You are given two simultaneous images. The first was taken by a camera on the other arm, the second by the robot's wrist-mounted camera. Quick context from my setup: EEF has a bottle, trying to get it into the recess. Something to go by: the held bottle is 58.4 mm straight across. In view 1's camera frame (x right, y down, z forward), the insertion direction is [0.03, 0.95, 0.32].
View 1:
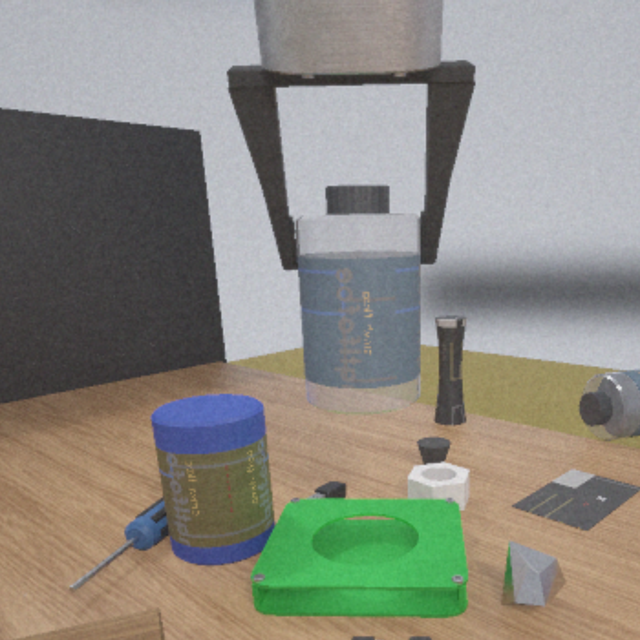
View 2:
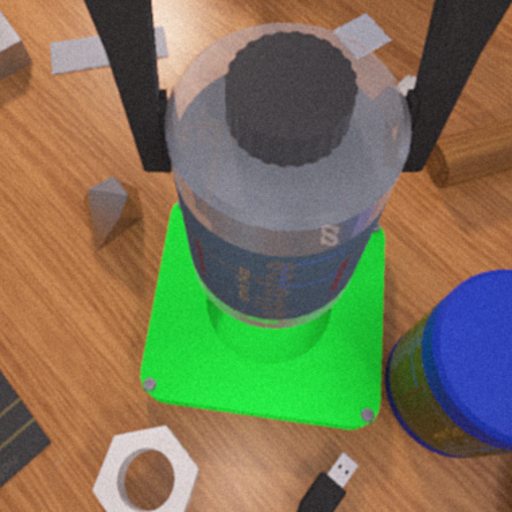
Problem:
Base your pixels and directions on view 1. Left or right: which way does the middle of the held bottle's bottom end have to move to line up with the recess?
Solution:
left
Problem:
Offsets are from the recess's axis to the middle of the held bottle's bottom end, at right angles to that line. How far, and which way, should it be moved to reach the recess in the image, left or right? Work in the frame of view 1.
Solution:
2 mm left
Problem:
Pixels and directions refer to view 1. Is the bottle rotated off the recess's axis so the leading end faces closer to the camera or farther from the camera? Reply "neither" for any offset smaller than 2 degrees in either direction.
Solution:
neither
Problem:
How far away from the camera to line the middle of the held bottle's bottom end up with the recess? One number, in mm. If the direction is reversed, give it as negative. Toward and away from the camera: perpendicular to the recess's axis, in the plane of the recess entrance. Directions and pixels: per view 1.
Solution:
-3
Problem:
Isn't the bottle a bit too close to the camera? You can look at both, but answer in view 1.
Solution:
No
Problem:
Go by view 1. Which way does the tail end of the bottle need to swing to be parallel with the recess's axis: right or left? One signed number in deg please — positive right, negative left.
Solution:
-1
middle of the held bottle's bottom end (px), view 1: (363, 398)
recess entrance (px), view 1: (365, 537)
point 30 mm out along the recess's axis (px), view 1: (363, 487)
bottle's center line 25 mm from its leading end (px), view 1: (362, 350)
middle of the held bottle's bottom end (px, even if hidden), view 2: (272, 249)
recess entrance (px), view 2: (268, 299)
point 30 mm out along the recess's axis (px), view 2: (272, 281)
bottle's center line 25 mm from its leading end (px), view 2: (275, 221)
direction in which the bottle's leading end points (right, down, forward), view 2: [0.02, 0.46, 0.89]
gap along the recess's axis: 79 mm
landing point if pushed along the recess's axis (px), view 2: (264, 305)
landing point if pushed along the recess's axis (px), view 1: (368, 534)
